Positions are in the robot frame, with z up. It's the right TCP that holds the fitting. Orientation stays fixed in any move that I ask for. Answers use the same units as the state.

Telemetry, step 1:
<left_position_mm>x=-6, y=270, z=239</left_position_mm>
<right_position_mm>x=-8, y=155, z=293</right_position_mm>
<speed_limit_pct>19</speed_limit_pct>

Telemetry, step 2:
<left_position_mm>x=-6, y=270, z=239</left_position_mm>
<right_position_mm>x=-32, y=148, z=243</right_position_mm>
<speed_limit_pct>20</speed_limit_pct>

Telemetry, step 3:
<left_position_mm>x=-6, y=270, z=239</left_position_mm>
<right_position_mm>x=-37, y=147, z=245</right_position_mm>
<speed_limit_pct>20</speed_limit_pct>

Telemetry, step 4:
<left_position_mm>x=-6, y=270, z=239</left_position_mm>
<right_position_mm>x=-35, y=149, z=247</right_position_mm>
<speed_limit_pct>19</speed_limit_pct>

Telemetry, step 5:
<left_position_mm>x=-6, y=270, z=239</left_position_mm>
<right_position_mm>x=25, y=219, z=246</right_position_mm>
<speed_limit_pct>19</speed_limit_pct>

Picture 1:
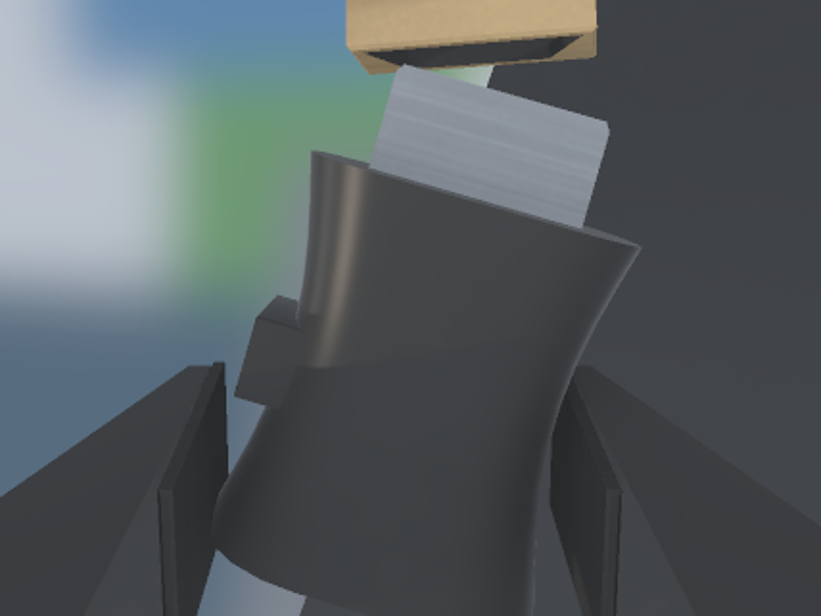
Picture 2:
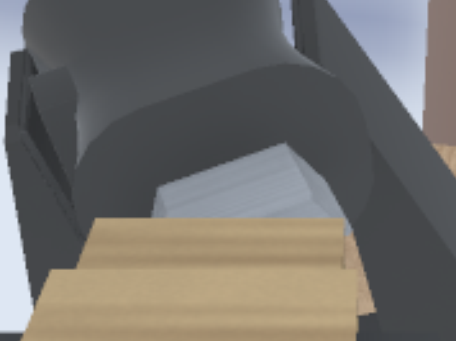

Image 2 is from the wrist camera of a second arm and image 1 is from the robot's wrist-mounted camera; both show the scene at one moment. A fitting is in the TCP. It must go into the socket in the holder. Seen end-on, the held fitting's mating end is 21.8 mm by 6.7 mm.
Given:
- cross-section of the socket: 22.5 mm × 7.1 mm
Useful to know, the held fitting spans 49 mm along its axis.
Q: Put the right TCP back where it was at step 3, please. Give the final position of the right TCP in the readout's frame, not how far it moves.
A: x=-37, y=147, z=245
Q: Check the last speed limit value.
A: 19%
